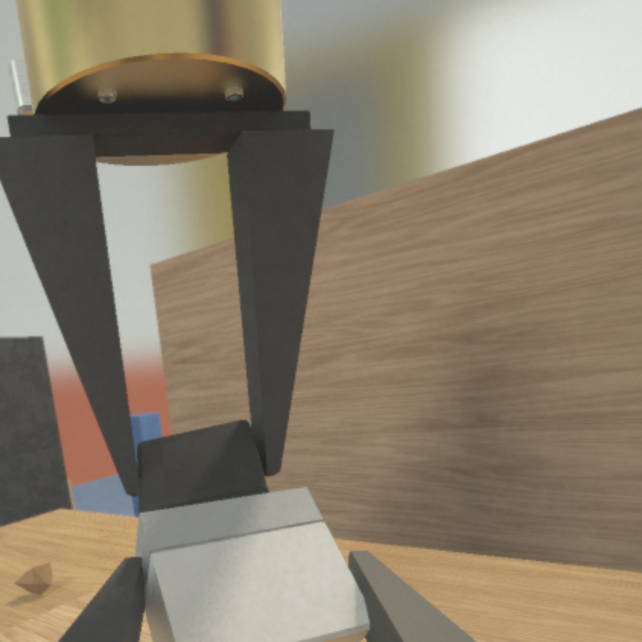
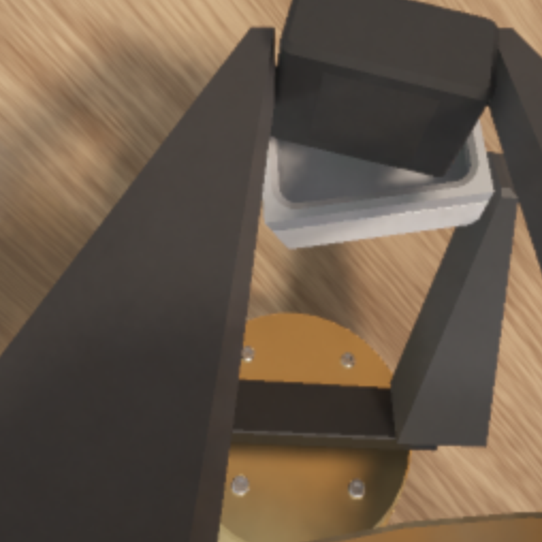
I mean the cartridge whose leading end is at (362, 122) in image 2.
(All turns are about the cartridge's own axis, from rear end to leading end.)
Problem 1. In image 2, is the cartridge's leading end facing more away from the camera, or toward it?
away
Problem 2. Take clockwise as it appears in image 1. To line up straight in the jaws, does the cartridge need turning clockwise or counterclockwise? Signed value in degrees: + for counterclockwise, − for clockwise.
-11
